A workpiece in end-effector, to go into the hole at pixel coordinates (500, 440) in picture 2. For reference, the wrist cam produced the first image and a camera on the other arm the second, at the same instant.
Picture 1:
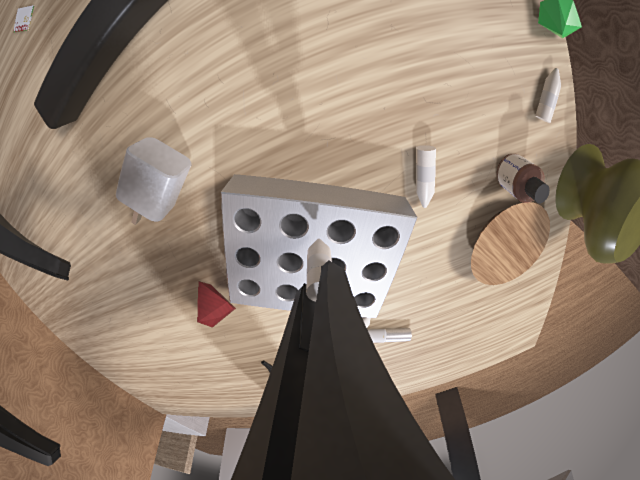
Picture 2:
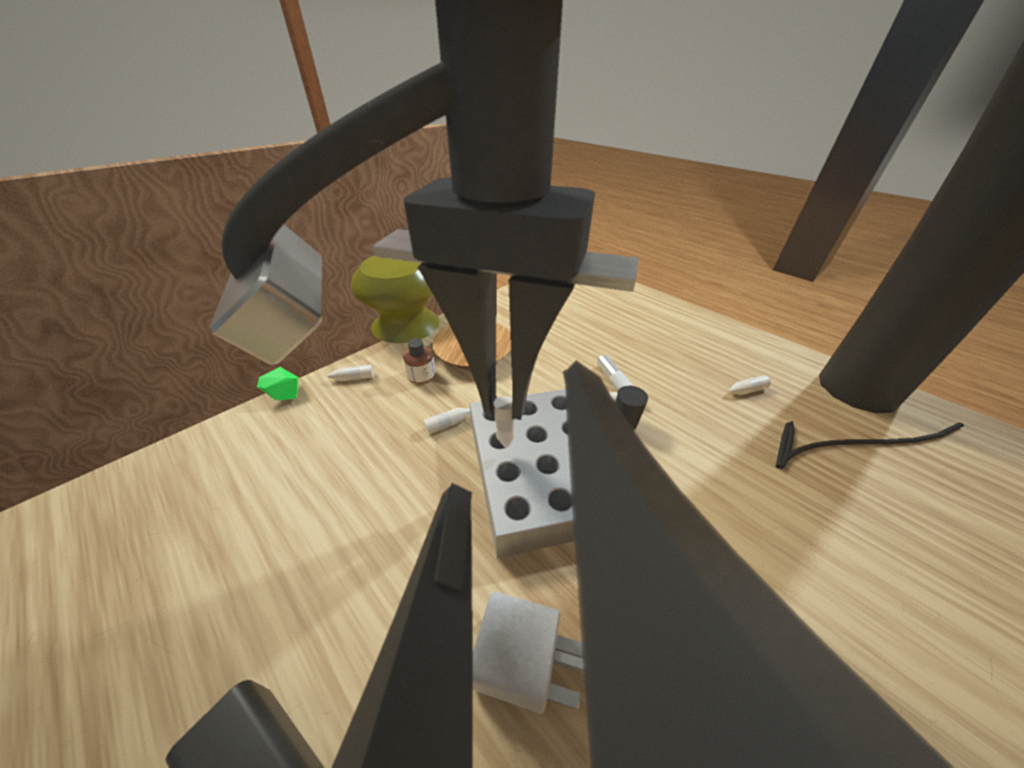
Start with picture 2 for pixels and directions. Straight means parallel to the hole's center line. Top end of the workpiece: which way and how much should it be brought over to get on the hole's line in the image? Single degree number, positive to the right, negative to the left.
1.9°
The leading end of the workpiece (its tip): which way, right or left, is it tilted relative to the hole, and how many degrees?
Right, 1.9°
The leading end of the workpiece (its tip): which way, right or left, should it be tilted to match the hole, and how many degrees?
Left, 1.9°
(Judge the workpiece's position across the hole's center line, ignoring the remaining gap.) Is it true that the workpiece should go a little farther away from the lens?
Yes
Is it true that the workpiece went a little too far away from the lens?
No
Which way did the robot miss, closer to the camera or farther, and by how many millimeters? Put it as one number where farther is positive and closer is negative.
-12.9 mm
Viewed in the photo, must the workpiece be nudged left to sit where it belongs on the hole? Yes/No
Yes
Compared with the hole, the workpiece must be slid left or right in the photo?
Left
